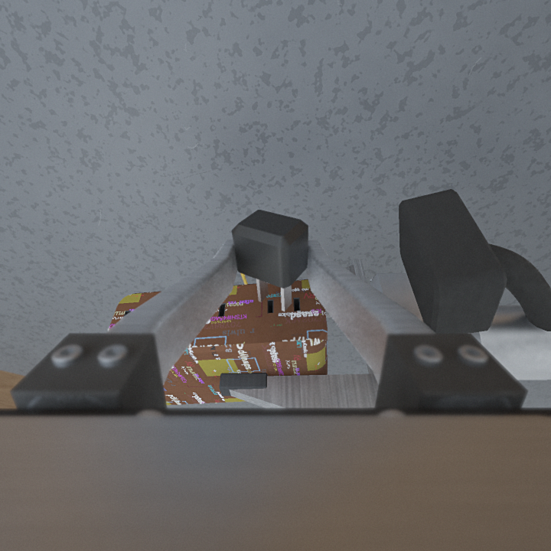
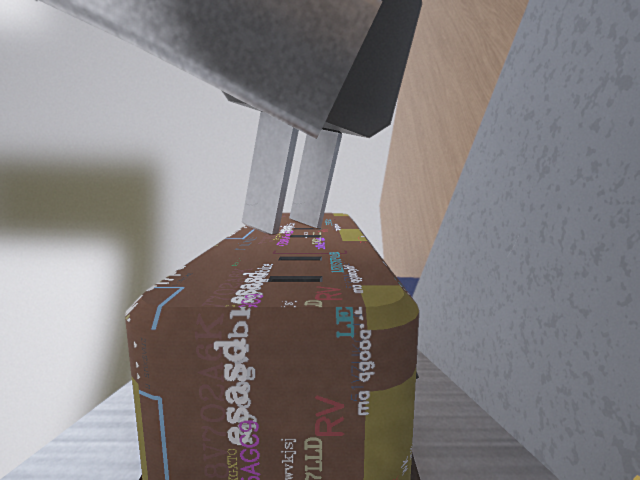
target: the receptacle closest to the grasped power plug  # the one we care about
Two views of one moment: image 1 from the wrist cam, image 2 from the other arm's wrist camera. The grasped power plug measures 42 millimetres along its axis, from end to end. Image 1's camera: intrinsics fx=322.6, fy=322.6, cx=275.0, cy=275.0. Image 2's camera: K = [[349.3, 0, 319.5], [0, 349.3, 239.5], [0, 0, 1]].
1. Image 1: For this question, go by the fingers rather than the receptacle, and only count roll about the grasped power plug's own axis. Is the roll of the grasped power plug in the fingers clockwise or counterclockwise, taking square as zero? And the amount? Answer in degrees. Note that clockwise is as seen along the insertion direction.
Clockwise, 33°
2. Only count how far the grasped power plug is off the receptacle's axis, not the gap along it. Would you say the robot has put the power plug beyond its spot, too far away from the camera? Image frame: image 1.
No
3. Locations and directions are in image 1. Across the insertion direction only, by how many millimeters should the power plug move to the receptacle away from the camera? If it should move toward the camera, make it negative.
+2 mm
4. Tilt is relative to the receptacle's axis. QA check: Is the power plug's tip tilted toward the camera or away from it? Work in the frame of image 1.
The tip is tilted 12° toward the camera.
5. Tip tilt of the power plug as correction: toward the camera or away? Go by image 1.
As correction, the tip should be tilted 12° away from the camera.
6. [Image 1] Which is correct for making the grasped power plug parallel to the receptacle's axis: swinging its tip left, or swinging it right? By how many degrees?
Right, 6°
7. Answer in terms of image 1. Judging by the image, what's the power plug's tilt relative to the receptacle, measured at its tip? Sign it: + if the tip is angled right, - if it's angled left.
-6°
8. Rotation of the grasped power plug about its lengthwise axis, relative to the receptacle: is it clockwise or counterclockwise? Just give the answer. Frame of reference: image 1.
Clockwise
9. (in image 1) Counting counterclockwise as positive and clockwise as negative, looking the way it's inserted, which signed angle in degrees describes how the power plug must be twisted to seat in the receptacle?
32°
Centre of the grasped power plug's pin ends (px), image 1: [275, 302]
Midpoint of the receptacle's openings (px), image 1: [283, 305]
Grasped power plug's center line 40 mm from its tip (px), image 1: [269, 226]
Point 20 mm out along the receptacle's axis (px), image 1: [278, 279]
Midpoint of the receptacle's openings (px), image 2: [298, 267]
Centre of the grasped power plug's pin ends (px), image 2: [283, 227]
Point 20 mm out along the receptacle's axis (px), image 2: [296, 141]
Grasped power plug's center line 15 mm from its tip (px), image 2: [302, 137]
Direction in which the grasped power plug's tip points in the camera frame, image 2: [-0.22, 0.94, 0.25]
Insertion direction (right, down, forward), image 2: [0.00, 0.98, 0.18]
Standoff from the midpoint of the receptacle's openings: 6 mm
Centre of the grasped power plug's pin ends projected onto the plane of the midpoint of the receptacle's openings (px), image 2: [284, 262]
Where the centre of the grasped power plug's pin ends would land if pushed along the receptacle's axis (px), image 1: [276, 310]
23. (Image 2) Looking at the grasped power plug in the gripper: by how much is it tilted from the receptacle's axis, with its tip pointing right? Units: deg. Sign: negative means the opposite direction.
-12
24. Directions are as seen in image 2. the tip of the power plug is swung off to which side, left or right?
left
